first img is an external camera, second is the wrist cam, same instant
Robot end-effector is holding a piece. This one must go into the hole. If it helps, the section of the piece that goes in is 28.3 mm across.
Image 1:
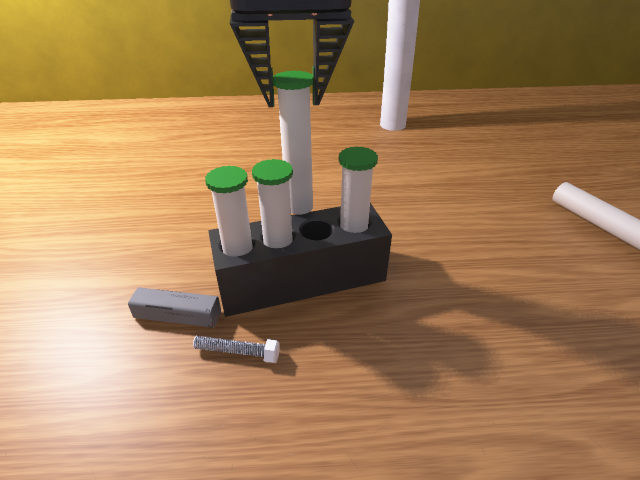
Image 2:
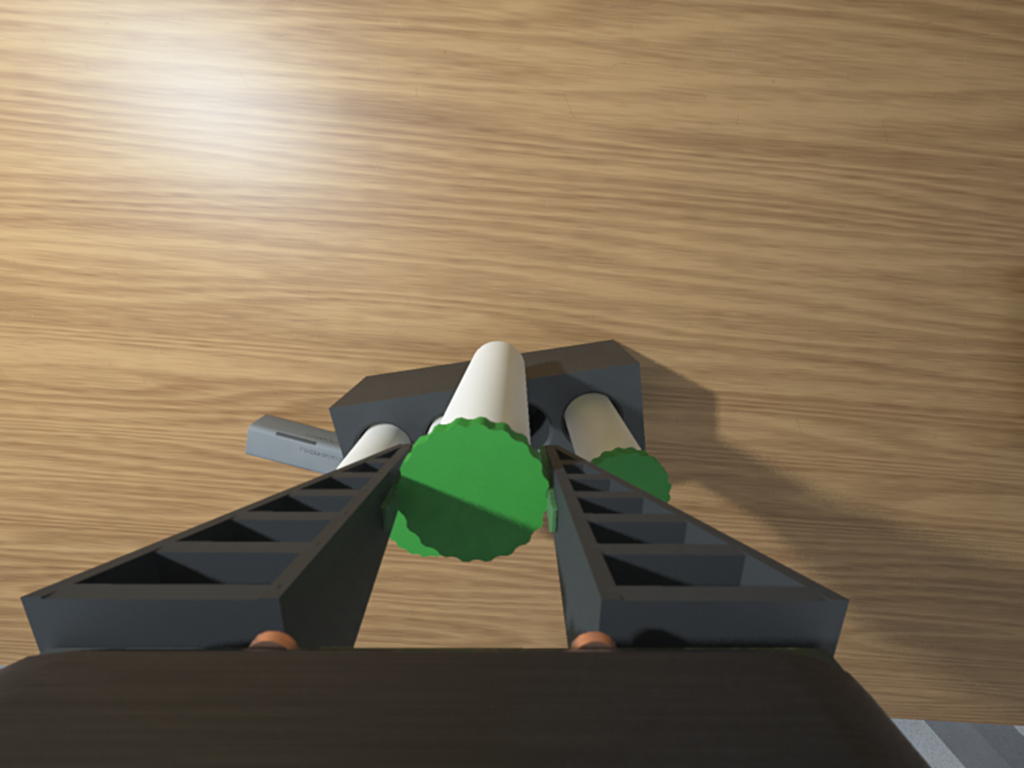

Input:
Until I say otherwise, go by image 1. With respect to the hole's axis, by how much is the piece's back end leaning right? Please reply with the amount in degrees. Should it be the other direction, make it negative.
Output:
-1
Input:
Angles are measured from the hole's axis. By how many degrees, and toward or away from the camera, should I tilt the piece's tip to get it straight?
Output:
2 degrees, away from the camera.
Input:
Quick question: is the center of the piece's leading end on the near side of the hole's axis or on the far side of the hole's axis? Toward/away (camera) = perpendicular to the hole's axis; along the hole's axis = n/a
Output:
Far side
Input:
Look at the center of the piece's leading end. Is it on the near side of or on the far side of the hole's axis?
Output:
Far side
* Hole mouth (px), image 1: (316, 228)
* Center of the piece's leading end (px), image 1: (299, 207)
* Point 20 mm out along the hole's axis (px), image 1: (316, 212)
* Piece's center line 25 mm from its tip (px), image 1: (298, 187)
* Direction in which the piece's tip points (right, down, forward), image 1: [0.02, 0.80, 0.61]
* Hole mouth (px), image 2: (521, 431)
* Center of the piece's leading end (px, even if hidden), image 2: (498, 367)
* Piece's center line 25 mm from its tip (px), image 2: (495, 378)
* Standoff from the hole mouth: 0.7 mm
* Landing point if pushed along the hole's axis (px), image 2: (498, 366)
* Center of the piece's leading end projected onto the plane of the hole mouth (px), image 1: (299, 208)
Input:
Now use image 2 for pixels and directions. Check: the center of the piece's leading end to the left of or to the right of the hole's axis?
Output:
Left
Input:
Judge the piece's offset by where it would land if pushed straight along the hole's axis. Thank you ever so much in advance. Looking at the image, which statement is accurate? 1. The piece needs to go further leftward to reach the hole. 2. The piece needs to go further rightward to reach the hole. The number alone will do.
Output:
2
